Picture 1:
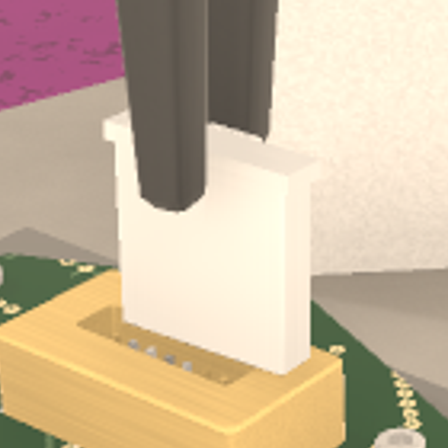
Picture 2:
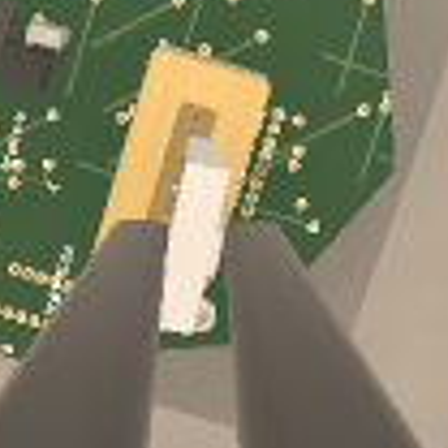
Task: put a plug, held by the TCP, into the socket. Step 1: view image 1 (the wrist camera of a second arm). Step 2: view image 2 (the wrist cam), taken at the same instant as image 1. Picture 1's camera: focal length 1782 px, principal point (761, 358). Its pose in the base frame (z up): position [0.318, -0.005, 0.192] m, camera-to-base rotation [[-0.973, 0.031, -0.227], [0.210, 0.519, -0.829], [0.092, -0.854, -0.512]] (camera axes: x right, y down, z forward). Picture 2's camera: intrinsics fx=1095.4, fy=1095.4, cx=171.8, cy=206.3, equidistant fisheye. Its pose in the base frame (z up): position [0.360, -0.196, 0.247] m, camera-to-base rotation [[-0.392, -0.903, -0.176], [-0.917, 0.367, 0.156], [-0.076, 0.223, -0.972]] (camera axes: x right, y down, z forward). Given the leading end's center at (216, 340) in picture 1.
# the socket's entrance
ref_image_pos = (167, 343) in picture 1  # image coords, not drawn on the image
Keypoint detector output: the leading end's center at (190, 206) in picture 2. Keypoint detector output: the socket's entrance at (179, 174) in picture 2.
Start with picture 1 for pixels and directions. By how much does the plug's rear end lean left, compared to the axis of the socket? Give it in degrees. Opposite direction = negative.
-2.6

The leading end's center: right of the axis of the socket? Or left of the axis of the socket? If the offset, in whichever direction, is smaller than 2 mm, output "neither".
right

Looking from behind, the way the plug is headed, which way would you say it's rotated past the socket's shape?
Counterclockwise.

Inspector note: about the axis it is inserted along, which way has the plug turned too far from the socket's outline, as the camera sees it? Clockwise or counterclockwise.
counterclockwise

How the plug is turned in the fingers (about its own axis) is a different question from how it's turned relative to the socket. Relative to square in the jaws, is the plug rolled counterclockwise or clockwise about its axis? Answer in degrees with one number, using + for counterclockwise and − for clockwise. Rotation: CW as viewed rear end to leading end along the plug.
-11.8
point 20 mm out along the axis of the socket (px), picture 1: (151, 171)
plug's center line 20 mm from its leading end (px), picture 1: (212, 165)
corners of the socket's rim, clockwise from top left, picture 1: (72, 324), (112, 303), (264, 363), (226, 387)
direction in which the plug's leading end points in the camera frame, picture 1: [-0.12, 0.87, 0.47]
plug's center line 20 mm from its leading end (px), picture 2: (189, 244)
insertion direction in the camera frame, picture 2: [0.08, -0.22, 0.97]
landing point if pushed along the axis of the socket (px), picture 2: (190, 205)
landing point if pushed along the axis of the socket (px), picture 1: (216, 343)

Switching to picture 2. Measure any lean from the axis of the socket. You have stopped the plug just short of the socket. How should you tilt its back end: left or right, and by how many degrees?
Left, 3.0°
